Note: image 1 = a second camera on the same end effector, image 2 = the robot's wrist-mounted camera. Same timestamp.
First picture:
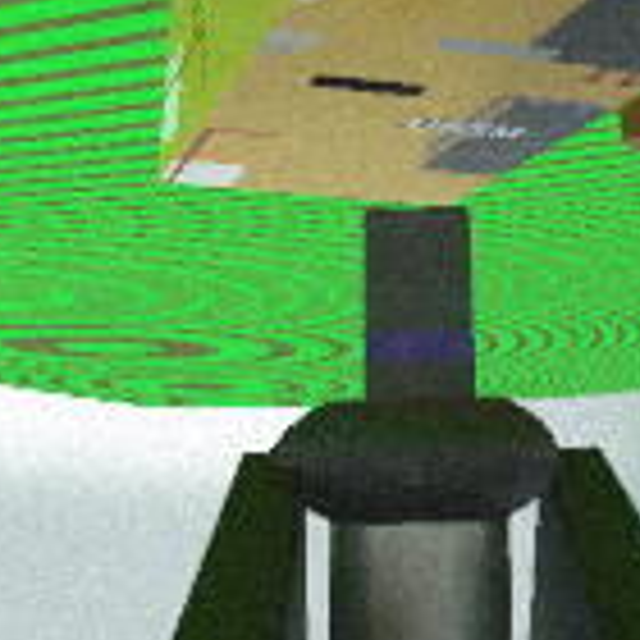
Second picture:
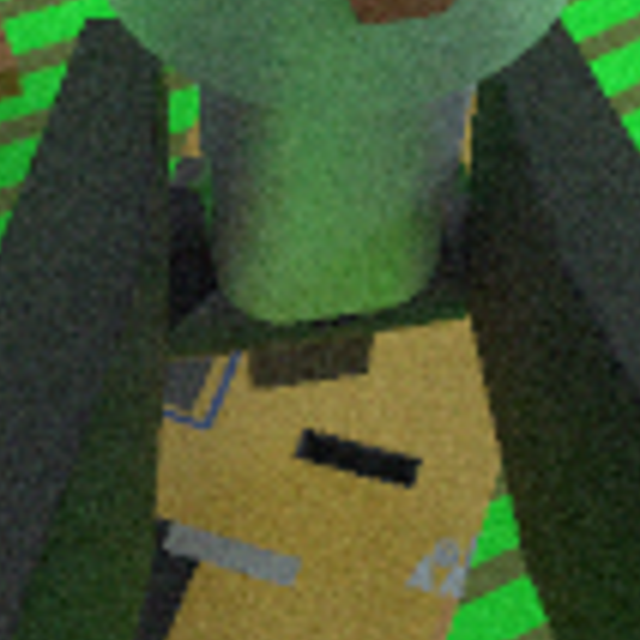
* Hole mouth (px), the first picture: [368, 85]
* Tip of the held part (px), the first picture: [417, 209]
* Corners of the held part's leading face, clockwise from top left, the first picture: [366, 209], [466, 204], [467, 209], [369, 214]
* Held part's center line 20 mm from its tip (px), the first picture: [420, 426]
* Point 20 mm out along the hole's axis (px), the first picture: [369, 303]
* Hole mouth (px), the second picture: [357, 458]
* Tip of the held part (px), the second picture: [307, 372]
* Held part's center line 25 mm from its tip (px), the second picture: [317, 245]
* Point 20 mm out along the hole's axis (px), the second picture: [371, 379]
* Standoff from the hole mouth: 1.06 cm
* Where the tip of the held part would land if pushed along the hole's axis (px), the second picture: [304, 414]
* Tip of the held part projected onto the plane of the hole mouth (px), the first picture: [415, 101]
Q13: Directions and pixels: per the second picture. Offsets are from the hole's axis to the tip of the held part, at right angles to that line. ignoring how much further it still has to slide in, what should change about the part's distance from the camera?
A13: make it closer
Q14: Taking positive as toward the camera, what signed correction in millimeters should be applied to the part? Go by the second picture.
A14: +3.9 mm
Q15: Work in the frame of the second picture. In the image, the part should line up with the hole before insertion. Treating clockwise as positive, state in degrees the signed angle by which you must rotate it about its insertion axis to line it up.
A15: +27°
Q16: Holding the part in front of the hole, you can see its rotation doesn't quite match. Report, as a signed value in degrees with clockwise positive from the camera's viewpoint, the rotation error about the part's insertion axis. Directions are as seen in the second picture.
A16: -27 degrees
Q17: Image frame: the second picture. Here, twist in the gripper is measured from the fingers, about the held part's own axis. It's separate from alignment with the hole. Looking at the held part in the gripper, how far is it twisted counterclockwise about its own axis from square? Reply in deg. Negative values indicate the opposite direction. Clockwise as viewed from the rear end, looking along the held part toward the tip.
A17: +8
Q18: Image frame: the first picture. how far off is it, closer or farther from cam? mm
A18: farther, 4.7 mm
